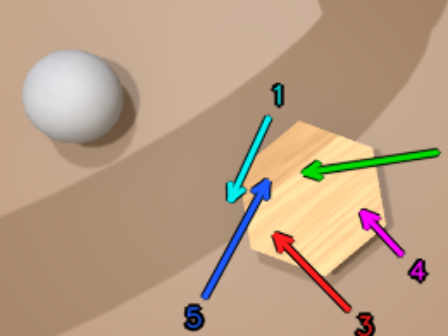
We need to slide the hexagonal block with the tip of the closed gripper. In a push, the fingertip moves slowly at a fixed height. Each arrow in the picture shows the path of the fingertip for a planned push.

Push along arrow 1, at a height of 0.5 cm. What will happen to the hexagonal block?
It slides, and turns counterclockwise by about 15° (seen from above).
